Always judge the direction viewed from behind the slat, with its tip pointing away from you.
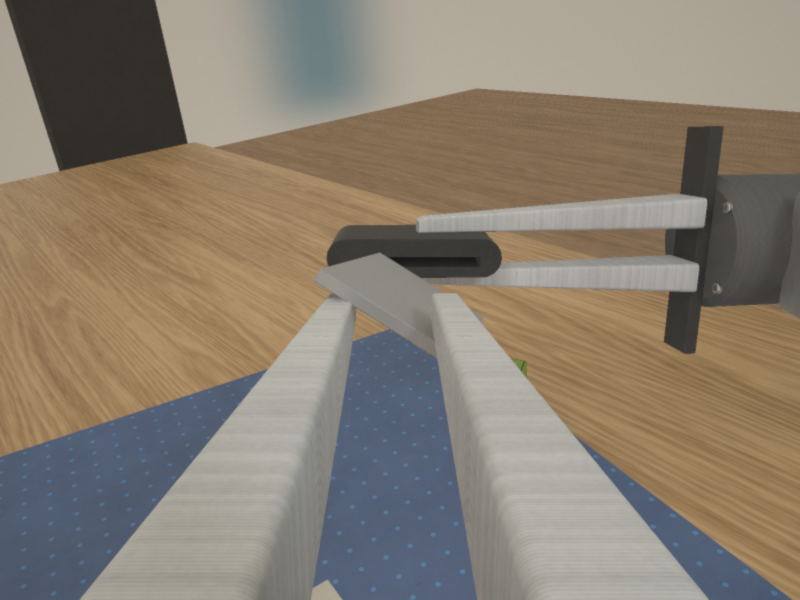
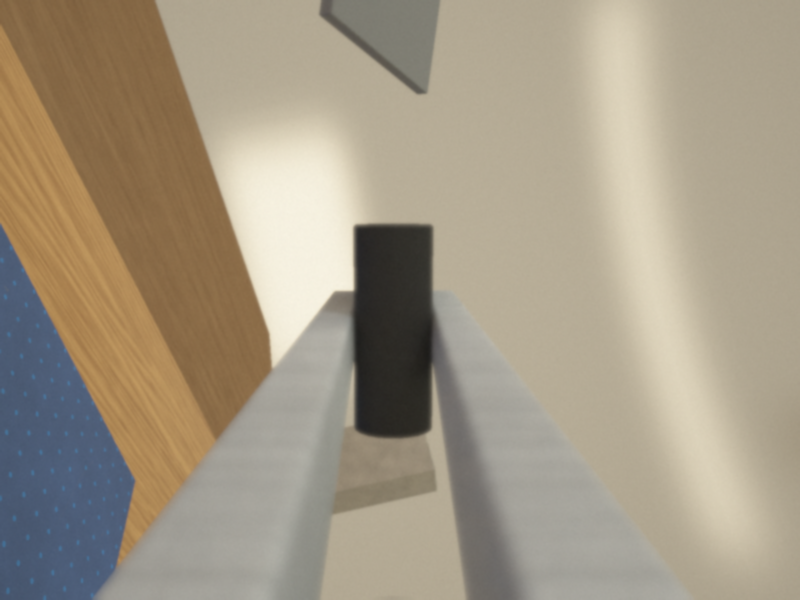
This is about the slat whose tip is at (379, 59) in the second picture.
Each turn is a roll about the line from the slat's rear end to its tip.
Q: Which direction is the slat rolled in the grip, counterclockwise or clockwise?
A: clockwise
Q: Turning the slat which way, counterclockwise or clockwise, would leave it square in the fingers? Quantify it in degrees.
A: 31 degrees counterclockwise
